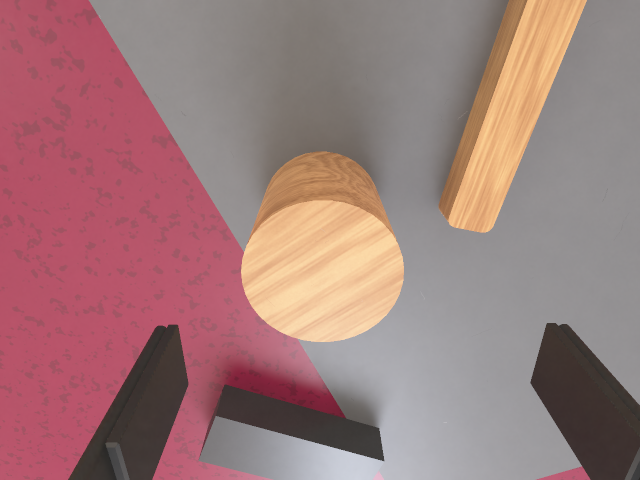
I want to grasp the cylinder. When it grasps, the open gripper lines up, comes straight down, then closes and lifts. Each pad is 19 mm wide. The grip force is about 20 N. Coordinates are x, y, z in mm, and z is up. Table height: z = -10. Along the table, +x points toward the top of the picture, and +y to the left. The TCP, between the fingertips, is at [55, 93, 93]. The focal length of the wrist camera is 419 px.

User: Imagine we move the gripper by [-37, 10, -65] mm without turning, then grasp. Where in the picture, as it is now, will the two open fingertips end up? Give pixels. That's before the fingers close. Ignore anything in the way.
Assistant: [217, 319] and [421, 318]

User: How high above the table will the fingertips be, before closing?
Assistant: 38 mm

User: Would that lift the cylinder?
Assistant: No

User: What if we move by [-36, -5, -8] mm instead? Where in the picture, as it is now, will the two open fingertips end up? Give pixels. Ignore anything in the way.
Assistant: [224, 432] and [514, 431]

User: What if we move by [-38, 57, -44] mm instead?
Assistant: [79, 355] and [308, 354]

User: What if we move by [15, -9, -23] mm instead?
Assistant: [232, 257] and [542, 256]

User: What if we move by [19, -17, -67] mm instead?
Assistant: [275, 190] and [507, 190]
